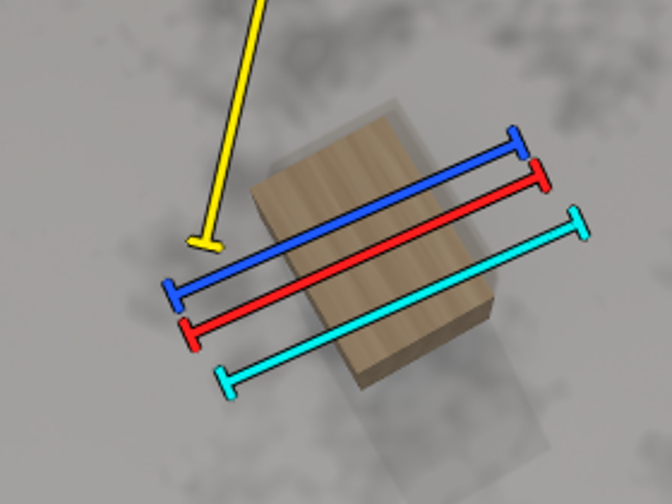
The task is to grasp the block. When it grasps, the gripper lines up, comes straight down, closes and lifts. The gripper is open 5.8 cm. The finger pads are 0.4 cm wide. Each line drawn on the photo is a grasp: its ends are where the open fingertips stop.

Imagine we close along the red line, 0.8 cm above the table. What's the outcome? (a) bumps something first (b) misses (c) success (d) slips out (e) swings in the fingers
c
